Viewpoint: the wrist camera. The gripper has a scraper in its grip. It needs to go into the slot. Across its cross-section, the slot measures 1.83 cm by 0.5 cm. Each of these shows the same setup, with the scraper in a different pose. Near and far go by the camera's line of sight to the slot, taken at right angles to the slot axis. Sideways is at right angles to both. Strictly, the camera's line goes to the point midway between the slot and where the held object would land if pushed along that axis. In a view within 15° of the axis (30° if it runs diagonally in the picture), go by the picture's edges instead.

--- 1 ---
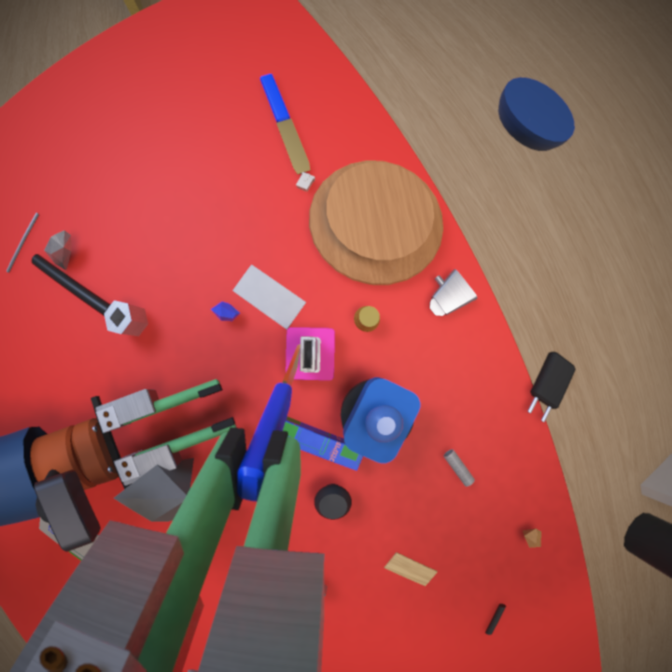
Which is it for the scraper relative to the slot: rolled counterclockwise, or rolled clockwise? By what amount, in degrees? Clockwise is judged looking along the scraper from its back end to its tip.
8° clockwise

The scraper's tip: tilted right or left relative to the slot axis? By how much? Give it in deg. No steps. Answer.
2° right

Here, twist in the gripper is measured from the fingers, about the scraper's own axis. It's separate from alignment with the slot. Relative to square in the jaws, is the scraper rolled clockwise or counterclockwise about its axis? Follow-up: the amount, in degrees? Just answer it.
8° clockwise

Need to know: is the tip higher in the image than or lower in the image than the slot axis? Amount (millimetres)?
0.6 mm higher

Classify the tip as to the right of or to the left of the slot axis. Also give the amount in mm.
6.0 mm left
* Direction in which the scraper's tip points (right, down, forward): [0.02, -0.27, 0.96]

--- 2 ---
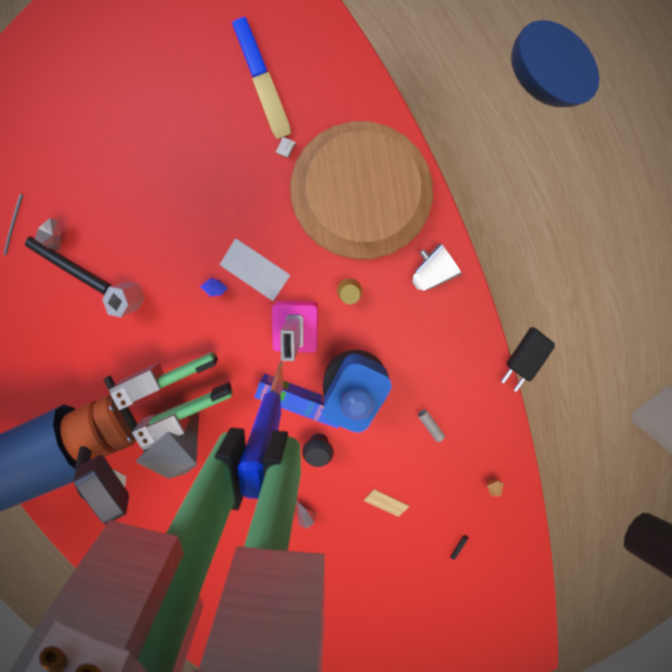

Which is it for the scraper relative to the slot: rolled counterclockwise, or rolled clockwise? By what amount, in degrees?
0°

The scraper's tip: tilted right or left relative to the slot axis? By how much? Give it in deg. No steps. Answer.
2° left

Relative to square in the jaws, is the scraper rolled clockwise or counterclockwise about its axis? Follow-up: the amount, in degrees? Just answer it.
0°

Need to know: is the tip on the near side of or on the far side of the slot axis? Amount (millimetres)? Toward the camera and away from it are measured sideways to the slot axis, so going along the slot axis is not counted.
7.7 mm to the far side

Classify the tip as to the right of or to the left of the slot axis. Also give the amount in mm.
3.7 mm right
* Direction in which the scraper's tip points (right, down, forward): [-0.07, -0.17, 0.98]

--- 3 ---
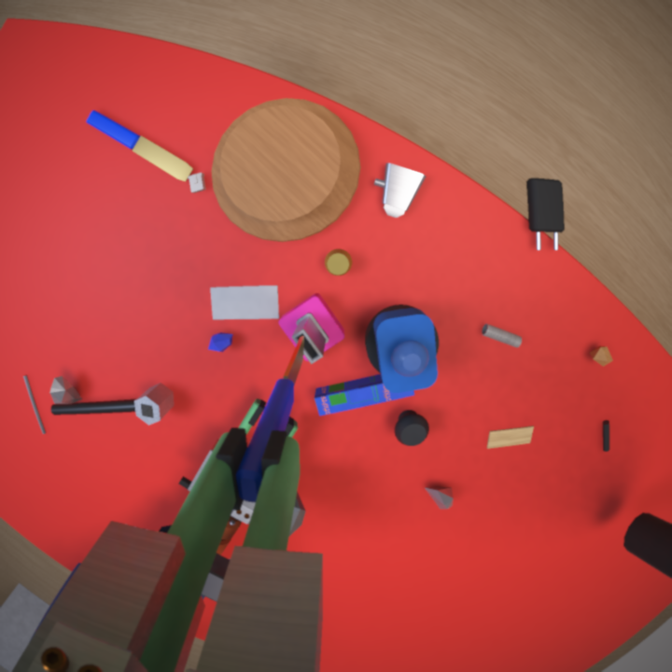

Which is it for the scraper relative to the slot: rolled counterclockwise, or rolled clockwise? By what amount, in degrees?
37° clockwise

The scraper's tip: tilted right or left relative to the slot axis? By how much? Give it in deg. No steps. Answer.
0°

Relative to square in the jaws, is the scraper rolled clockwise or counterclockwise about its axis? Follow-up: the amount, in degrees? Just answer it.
1° clockwise

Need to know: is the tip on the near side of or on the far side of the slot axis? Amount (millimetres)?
2.0 mm to the near side

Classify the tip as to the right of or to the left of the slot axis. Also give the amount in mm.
3.2 mm left
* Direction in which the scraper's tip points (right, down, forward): [0.05, -0.32, 0.95]

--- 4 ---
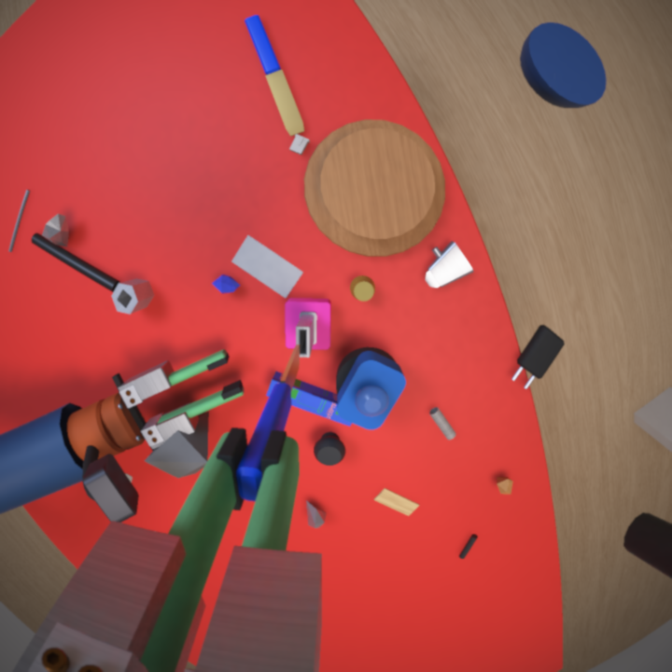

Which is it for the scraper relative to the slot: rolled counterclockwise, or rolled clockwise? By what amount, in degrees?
0°

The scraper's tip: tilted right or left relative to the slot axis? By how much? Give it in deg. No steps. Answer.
0°

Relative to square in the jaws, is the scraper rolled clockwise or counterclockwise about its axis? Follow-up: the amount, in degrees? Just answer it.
0°

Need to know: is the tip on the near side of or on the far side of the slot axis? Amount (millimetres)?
0.0 mm

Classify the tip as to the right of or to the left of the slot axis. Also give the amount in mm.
0.0 mm
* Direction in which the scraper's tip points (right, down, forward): [0.02, -0.27, 0.96]

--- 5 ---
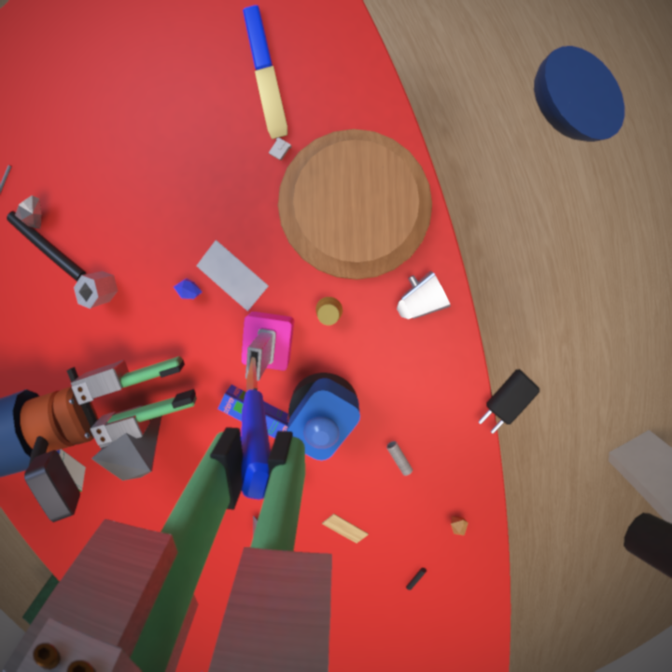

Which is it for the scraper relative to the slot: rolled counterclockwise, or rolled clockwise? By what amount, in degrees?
10° clockwise

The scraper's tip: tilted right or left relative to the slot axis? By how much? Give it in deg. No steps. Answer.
15° left

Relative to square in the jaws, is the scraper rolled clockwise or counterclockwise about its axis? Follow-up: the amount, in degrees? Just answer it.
16° clockwise

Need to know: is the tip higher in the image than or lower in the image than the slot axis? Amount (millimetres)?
1.0 mm higher

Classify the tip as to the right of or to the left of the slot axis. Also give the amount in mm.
0.6 mm left
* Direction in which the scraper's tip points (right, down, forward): [-0.24, -0.20, 0.95]

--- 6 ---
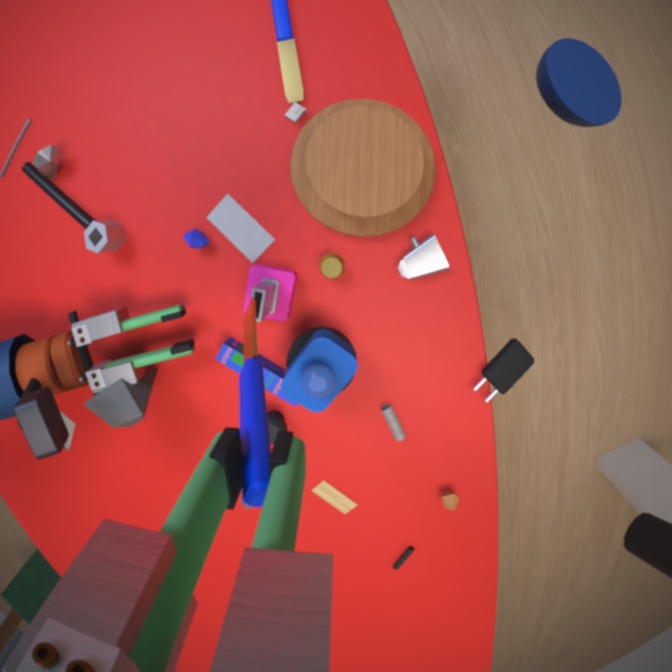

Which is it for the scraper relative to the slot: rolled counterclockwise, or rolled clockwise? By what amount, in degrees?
12° clockwise

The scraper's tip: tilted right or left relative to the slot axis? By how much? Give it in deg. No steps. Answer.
13° left

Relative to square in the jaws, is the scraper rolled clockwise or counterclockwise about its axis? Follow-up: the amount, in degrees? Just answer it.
25° clockwise

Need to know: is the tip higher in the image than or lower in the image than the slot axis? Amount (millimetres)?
4.8 mm higher

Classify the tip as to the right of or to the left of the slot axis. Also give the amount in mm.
1.5 mm right
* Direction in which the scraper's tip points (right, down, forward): [-0.21, -0.53, 0.82]

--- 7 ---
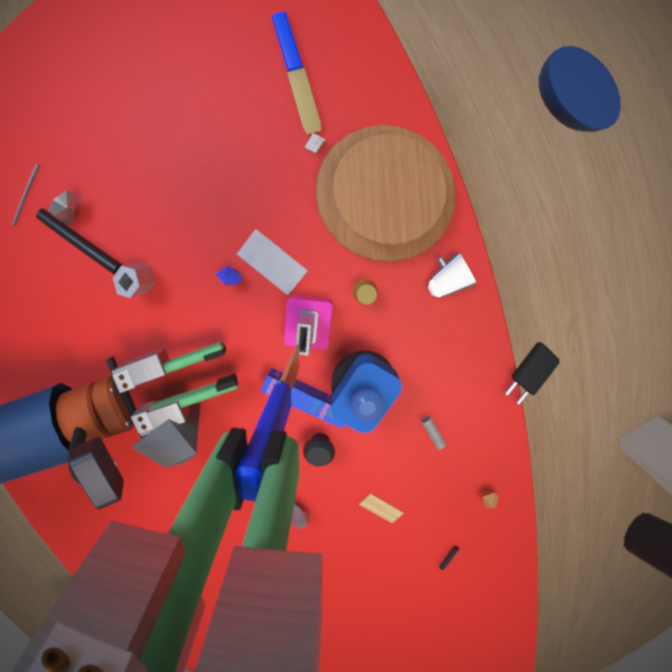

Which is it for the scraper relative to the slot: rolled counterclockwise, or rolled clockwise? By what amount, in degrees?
5° counterclockwise

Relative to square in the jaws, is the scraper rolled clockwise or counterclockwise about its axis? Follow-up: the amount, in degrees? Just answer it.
1° counterclockwise

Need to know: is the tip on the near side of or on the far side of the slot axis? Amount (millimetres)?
2.3 mm to the far side
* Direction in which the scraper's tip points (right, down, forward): [0.02, -0.27, 0.96]

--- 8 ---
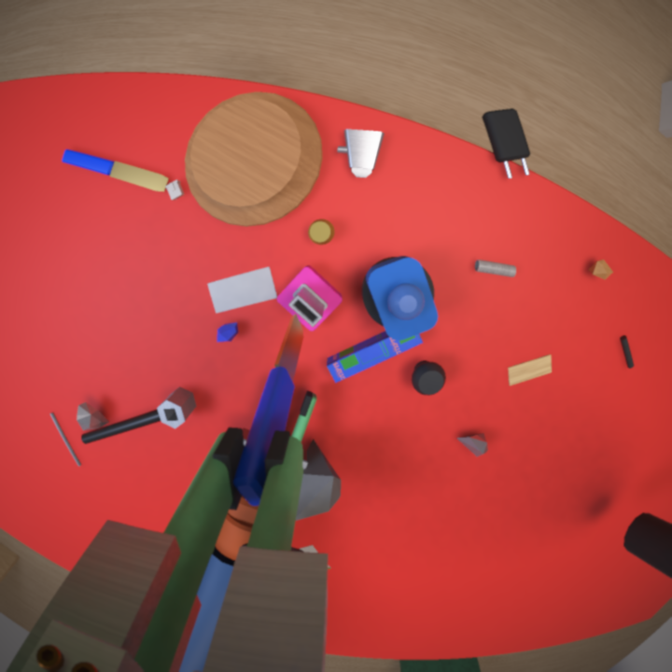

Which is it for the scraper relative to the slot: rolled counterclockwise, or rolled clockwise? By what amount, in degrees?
28° clockwise

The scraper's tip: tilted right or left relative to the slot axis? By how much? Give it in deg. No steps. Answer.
1° right

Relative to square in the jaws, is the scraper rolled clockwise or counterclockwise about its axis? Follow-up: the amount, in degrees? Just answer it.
20° counterclockwise

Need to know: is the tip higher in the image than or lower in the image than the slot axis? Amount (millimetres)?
2.7 mm lower

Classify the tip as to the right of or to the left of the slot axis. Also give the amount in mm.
2.2 mm left
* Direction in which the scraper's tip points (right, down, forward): [0.03, -0.44, 0.90]
